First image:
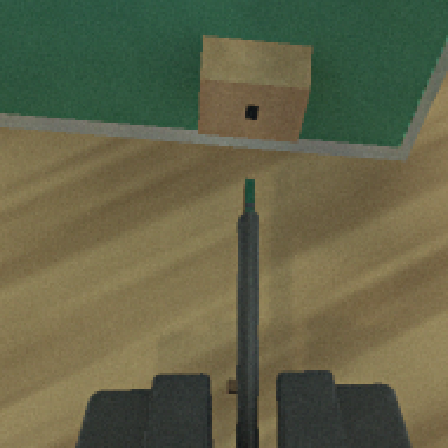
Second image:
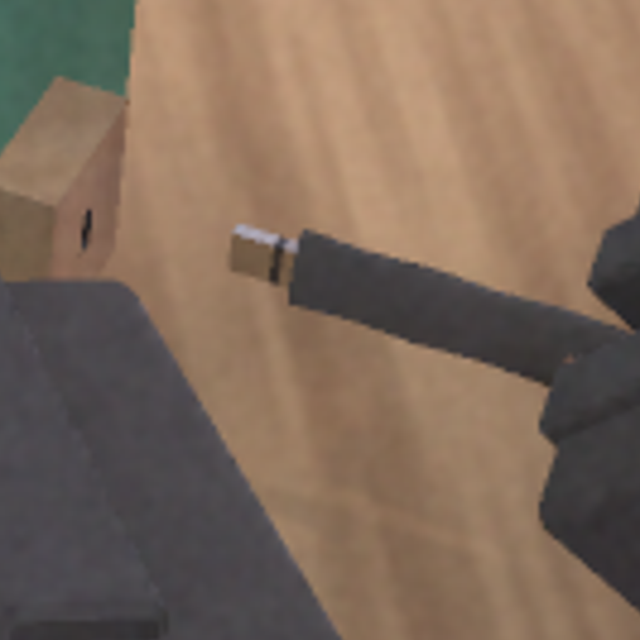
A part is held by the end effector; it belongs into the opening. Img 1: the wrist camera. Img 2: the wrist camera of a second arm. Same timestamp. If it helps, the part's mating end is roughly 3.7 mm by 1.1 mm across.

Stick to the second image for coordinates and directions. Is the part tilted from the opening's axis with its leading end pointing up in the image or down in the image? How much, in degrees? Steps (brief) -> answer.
Leading end at (232, 246)
20 mm back along its center line: (504, 331)
If it were straight, that would be at (501, 339)
The difference has a component of 8.4 px up in the image
At about 14.18 px/mm, that's 8.4 / 14.18 = 0.6 mm
Its rear end leans asin(0.6 / 20) = 2° that way, so its leading end points down in the image
Final answer: down, 2 degrees
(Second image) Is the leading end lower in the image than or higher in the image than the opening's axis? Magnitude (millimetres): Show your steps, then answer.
Leading end at (232, 246), opening at (86, 229)
Gap along the axis ≈ 11.3 mm
Pushed straight in, it lands at (89, 197)
Its miss has a component of 31.7 px up in the image
Scale that way ≈ 13.35 px/mm
Offset = 31.7 / 13.35 = 2.4 mm
Final answer: higher, 2.4 mm
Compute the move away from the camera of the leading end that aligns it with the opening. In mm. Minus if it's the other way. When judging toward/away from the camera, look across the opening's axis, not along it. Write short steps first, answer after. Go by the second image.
The second image: leading end at (232, 246), opening at (86, 229)
The first image: leading end at (248, 184), opening at (251, 112)
Let g be the gap along the axis, d the offset away from the second image's camera, and s the offset downward in the second image
s ≈ -2.4 mm
In the second image it looks 10.3 mm out along the axis: 0.97 g + 0.25 d = 10.3
In the first image it looks 0.1 mm across the axis (right is positive): 0.68 d - 0.73 s = 0.1
Solving: g = 11.2 mm, d = -2.4 mm
Final answer: 2.4
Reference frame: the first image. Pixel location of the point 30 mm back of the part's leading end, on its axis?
(247, 426)
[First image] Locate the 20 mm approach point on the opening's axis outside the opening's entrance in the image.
(243, 260)
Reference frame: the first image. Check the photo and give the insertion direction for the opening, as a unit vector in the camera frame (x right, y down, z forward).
[0.02, -0.96, 0.29]
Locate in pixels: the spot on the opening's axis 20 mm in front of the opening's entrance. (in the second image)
(341, 318)
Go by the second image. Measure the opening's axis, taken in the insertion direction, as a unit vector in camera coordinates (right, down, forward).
[-0.87, -0.31, 0.38]
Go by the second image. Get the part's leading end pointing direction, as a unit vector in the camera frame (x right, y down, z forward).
[-0.90, -0.28, 0.35]
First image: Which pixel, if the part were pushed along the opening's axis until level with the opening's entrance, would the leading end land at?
(253, 100)
